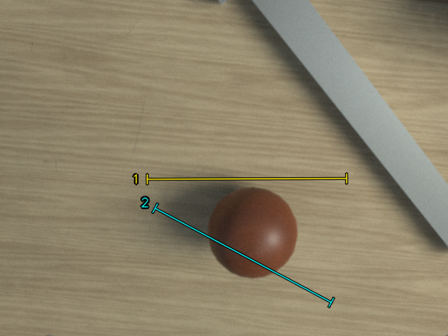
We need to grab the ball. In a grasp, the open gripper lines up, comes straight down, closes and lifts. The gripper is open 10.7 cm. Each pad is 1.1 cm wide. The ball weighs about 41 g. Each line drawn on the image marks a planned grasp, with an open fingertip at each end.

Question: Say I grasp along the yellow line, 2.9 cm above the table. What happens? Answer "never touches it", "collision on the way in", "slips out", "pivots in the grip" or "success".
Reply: never touches it
